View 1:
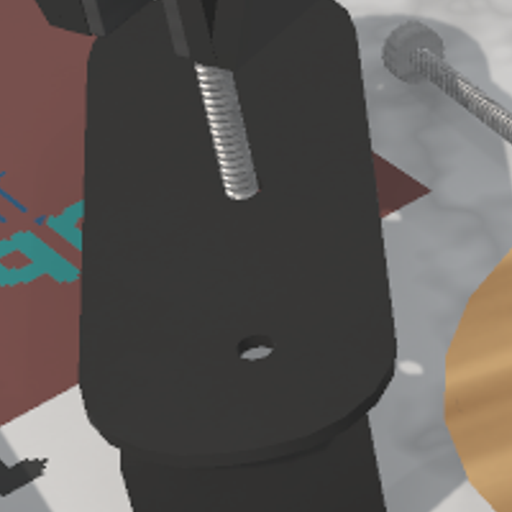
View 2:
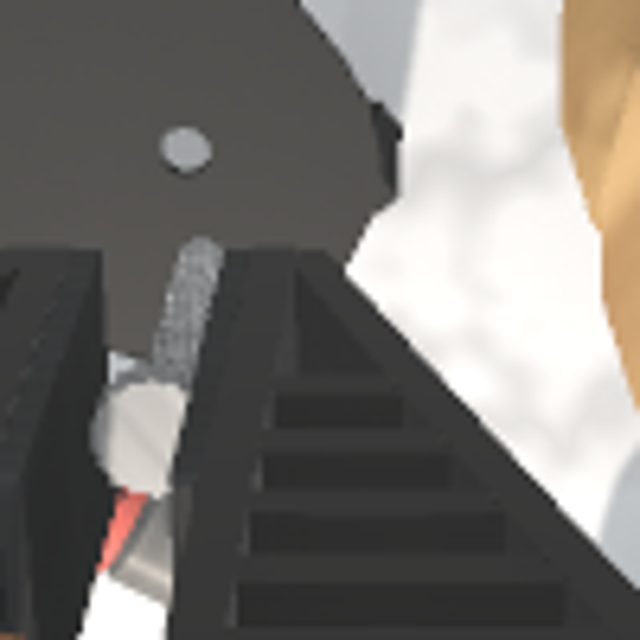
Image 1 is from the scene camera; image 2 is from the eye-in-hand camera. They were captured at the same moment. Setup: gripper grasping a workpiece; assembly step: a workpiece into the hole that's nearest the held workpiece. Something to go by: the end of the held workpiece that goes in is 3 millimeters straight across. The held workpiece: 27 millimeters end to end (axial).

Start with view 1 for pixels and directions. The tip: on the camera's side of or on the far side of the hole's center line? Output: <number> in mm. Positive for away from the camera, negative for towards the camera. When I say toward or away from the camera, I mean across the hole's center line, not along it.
-2.0
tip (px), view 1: (242, 190)
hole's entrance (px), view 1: (255, 346)
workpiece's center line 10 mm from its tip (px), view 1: (220, 96)
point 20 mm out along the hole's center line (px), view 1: (216, 177)
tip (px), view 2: (202, 259)
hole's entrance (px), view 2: (184, 153)
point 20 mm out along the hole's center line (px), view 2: (158, 260)
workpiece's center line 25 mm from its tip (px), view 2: (158, 425)
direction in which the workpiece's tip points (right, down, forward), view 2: [-0.01, -0.19, 0.98]
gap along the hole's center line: 19.4 mm
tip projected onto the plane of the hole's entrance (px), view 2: (223, 154)
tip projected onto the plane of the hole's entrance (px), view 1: (278, 355)
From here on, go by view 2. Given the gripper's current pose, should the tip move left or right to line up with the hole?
left
